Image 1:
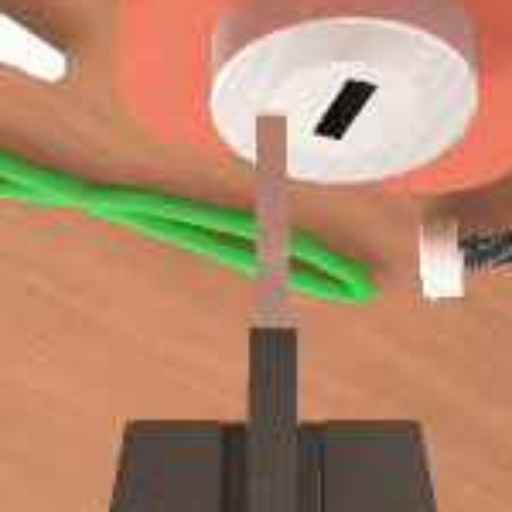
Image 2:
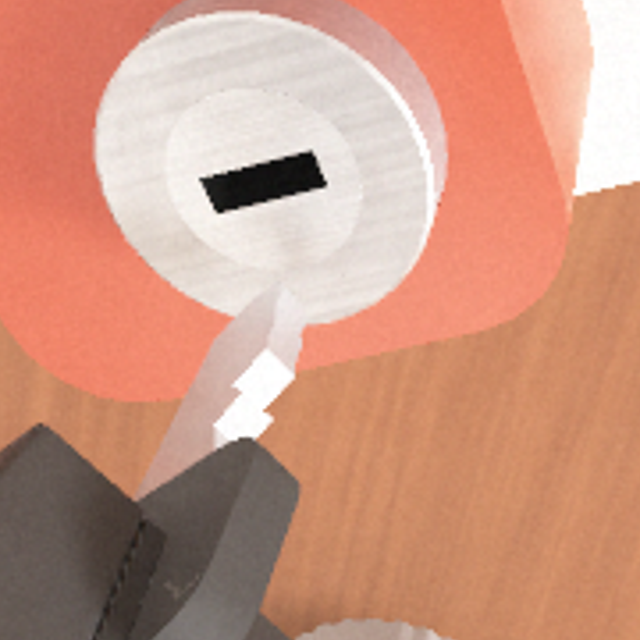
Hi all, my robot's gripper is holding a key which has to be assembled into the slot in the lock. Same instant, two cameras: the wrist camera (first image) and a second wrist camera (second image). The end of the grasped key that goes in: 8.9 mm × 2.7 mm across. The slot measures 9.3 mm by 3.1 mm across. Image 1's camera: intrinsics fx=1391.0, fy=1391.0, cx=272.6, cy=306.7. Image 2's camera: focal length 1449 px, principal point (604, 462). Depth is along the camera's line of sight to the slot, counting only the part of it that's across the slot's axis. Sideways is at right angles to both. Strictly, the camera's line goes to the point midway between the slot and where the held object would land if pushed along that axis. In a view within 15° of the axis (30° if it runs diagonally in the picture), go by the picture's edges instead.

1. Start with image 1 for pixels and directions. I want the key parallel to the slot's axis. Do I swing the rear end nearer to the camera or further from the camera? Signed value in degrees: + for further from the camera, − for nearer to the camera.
0.0

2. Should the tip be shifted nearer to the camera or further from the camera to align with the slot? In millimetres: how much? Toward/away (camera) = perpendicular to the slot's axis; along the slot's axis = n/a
further, 4.2 mm

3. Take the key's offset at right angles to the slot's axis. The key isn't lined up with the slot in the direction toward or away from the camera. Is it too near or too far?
Too near

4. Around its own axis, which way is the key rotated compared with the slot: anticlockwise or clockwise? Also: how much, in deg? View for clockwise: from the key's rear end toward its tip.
anticlockwise, 20.6°

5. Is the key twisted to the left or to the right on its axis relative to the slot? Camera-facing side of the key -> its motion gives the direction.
left

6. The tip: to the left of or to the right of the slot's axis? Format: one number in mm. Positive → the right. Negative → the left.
-6.9

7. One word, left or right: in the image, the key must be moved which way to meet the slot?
right

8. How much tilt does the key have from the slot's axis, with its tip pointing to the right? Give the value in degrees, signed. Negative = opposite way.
0.0

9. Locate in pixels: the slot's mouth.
(344, 109)

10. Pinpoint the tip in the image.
(271, 119)

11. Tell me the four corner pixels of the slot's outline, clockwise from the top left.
(348, 77), (378, 84), (340, 139), (311, 133)

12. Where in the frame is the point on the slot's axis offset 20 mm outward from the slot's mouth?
(350, 289)

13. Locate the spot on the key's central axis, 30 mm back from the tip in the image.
(272, 414)

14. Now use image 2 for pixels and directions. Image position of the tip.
(278, 302)

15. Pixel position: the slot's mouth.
(263, 182)

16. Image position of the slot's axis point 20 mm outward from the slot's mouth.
(189, 317)

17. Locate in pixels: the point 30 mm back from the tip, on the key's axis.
(162, 554)

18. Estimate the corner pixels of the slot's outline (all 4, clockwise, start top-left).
(199, 178), (312, 149), (328, 186), (216, 214)

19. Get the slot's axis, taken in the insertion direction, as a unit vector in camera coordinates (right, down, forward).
[0.05, -0.59, 0.80]

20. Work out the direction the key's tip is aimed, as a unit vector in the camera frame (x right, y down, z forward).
[0.05, -0.59, 0.80]

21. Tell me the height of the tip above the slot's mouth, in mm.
4.1 mm

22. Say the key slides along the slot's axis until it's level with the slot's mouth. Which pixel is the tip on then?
(290, 276)

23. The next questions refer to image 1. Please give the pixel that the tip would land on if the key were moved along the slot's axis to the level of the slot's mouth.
(271, 84)

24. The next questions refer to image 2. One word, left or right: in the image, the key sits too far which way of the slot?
right

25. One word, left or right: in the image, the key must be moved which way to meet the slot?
left

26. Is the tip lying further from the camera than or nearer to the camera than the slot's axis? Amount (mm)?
further, 6.4 mm

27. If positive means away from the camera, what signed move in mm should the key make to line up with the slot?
-6.4 mm
